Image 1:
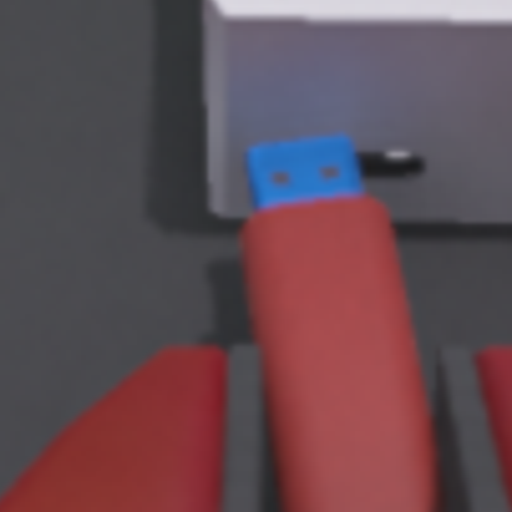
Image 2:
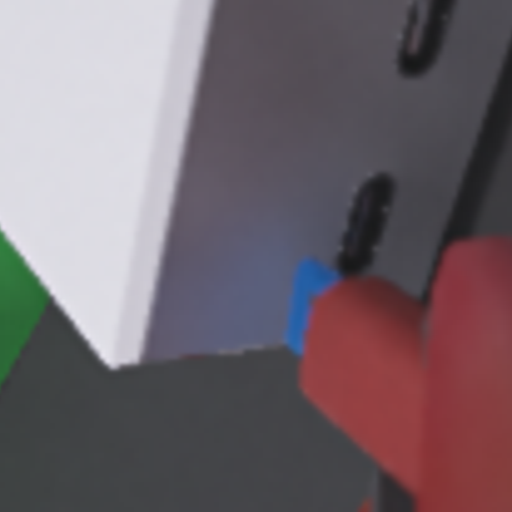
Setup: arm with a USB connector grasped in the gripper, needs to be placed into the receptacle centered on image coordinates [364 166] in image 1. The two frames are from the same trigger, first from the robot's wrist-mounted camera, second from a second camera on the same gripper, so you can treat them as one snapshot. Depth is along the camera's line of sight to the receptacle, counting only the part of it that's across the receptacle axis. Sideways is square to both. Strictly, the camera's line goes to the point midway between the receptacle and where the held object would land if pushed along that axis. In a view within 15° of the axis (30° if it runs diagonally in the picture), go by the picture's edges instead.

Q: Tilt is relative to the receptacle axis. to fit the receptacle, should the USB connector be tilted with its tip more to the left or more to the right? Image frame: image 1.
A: right
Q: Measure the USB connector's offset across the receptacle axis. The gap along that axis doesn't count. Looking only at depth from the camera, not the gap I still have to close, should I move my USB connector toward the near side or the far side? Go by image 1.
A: Toward the far side.
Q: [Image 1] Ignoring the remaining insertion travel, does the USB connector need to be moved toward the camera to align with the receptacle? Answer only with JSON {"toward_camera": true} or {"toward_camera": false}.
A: {"toward_camera": false}
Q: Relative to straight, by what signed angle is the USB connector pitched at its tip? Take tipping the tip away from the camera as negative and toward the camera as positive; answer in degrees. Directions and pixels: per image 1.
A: -2.5°
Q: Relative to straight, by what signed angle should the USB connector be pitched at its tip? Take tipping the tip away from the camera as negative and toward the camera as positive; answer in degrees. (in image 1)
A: +2.5°
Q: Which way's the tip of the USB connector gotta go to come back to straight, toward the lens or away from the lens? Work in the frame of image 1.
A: Toward
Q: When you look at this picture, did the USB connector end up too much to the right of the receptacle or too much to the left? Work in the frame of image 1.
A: left
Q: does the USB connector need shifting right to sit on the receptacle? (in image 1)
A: yes
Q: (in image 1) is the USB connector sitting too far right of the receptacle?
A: no
